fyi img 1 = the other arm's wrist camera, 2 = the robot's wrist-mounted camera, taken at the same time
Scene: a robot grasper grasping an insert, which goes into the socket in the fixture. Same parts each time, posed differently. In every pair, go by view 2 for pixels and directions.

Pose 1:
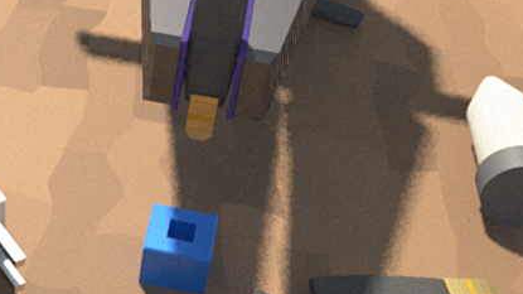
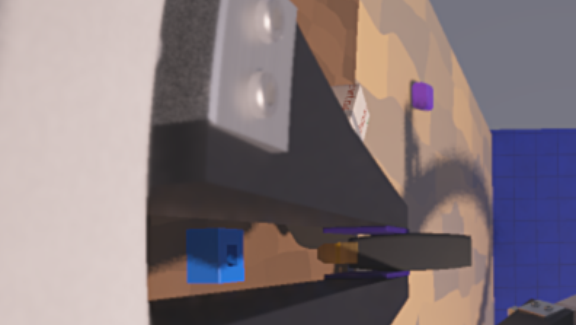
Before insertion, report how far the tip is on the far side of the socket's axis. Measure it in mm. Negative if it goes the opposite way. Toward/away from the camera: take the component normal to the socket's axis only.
0
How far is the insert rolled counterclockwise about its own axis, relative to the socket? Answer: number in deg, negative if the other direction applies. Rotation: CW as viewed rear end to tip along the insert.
0
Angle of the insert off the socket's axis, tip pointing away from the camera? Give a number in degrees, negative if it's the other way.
0

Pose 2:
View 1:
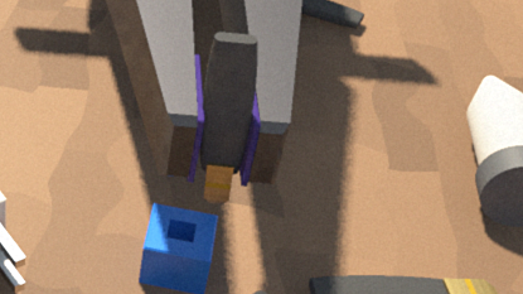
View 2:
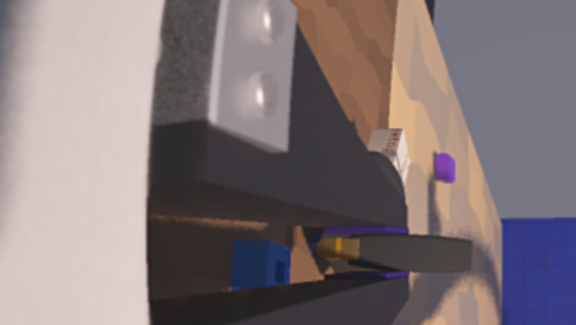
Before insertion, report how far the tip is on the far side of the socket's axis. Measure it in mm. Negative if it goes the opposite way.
1
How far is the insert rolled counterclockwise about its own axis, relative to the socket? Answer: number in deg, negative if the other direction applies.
3
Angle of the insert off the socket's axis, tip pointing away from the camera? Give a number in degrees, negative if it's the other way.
-2

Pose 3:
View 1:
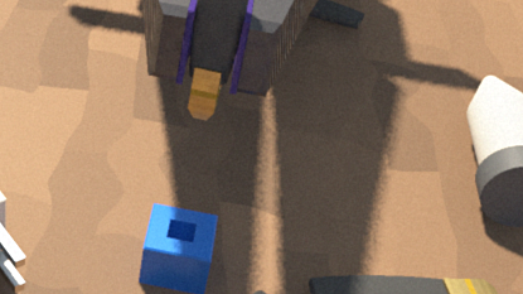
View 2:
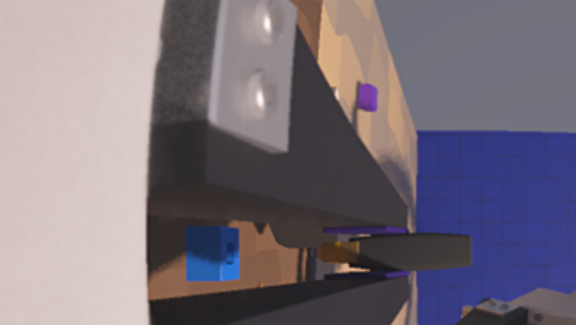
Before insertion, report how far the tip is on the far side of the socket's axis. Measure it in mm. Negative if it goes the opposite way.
-6
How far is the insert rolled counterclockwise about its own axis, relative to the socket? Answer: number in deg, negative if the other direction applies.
-5
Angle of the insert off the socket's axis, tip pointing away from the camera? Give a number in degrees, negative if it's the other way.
8
